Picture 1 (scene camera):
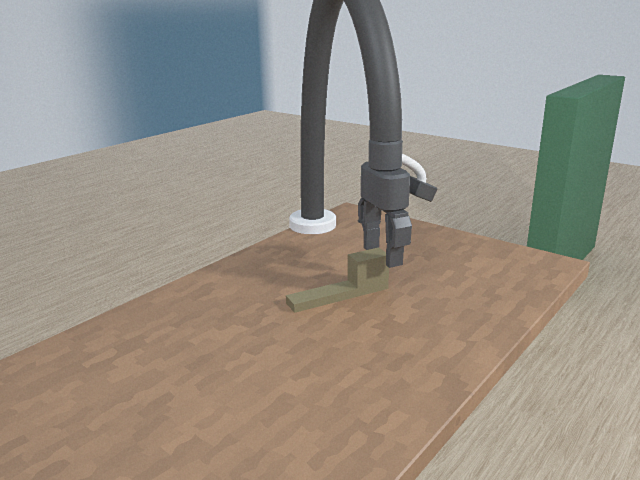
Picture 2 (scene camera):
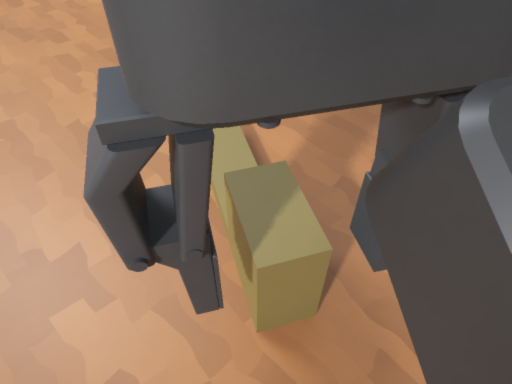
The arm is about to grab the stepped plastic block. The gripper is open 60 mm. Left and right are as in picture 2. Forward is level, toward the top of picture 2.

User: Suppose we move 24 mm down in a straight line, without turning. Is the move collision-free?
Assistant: Yes
